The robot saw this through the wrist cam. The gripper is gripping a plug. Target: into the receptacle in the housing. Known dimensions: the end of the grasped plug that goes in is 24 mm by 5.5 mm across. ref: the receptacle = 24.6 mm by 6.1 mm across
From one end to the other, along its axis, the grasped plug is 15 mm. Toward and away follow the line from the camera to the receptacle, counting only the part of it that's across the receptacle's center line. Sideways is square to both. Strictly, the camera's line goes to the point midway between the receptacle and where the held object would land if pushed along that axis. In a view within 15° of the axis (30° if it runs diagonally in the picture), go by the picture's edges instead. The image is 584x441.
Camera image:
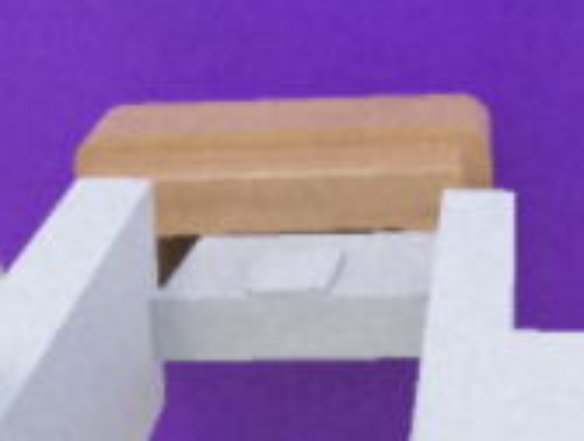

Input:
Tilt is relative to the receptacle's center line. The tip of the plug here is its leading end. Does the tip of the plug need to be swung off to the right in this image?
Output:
No.
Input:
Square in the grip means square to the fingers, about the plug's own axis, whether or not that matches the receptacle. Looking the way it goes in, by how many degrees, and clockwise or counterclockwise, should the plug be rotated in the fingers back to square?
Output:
It should be rotated 5.3° clockwise back to square.
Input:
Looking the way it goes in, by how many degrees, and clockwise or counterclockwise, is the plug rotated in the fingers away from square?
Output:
It's rotated 5.3° counterclockwise away from square.
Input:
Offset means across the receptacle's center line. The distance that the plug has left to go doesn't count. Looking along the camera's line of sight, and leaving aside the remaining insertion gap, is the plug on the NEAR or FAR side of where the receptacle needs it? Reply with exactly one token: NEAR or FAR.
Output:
NEAR
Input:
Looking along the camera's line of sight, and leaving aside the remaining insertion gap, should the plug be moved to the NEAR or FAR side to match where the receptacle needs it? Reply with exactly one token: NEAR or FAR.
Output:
FAR
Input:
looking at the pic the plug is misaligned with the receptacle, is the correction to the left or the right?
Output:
to the left
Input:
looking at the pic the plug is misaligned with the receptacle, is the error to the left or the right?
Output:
to the right
